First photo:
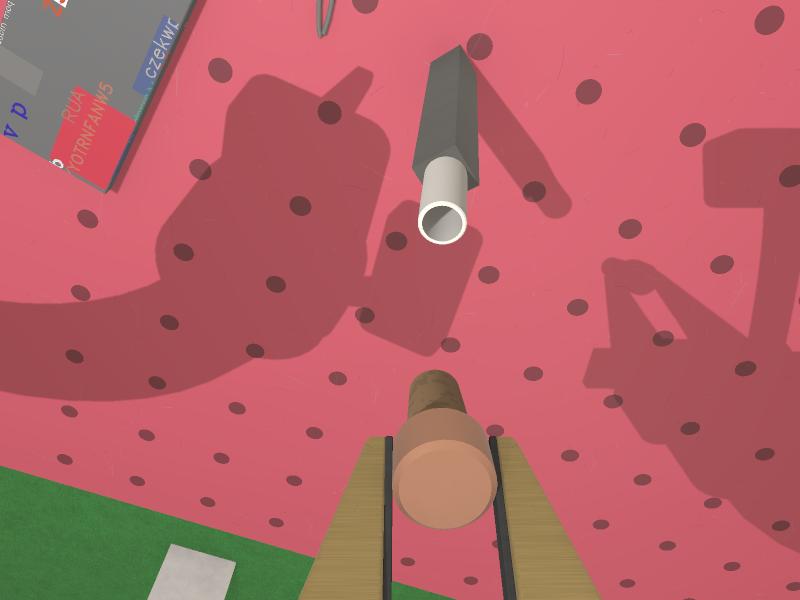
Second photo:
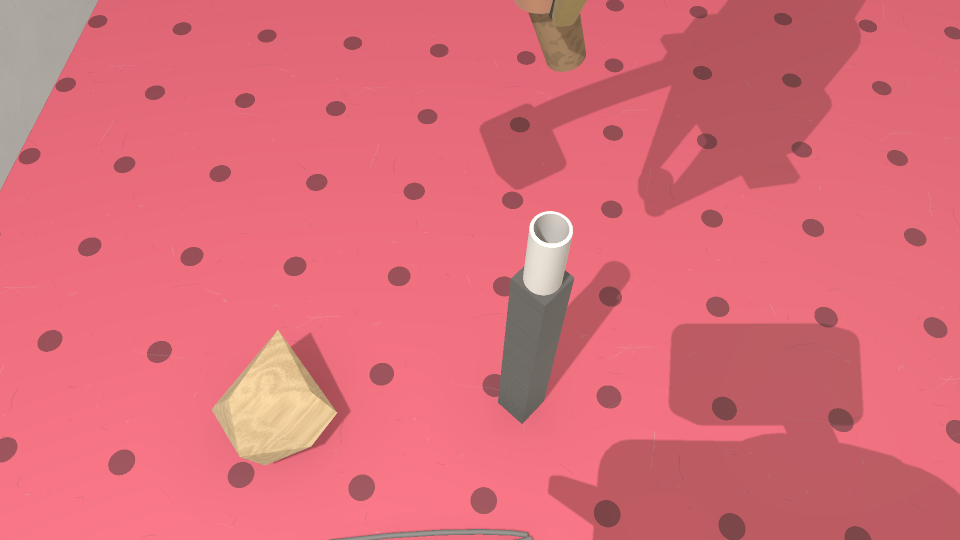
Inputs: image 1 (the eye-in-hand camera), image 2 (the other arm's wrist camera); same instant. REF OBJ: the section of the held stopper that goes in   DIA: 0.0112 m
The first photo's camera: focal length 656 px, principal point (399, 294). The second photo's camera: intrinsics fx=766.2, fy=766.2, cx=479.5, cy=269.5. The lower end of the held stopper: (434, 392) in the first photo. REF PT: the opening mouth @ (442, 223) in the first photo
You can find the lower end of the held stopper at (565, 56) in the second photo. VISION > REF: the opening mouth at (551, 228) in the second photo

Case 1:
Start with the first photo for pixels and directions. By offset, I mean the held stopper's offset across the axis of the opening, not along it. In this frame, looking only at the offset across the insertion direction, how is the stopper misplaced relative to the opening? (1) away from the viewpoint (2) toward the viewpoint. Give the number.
2
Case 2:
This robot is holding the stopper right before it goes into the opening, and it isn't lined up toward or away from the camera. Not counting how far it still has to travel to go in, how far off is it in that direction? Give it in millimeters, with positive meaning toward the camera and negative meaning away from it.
+3.7 mm
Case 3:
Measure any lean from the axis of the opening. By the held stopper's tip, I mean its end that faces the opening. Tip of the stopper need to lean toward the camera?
Yes
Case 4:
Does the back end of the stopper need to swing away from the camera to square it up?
Yes
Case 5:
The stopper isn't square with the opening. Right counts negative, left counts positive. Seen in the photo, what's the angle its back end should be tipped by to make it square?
4°
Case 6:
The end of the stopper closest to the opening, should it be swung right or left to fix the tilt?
It should be swung right.
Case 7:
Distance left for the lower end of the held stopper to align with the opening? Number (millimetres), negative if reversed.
+0.9
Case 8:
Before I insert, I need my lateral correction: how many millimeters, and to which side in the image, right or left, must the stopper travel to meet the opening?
0.9 mm, left
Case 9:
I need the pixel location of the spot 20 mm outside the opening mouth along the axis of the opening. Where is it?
(439, 260)
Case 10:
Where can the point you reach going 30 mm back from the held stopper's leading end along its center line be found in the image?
(444, 485)
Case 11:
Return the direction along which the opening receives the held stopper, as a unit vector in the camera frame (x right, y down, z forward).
[0.09, -0.57, 0.82]
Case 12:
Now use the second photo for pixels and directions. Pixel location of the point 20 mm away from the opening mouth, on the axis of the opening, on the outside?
(557, 191)
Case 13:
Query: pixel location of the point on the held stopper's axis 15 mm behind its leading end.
(553, 7)
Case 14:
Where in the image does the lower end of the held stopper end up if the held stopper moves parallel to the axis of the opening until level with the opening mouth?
(539, 228)
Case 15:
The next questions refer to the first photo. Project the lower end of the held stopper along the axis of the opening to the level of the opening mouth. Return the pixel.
(446, 212)
